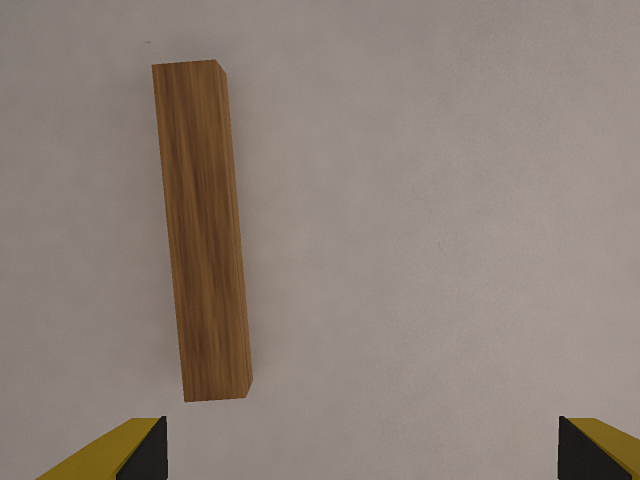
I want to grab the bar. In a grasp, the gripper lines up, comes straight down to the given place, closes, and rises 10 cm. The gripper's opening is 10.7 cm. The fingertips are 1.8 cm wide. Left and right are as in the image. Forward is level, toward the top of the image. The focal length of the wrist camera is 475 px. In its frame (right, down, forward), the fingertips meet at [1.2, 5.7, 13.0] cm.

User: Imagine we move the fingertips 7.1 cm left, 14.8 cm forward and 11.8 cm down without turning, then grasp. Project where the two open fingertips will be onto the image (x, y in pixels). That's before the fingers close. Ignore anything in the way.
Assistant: [97, 43] and [309, 41]

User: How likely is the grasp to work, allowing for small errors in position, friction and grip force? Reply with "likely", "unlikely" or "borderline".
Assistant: unlikely
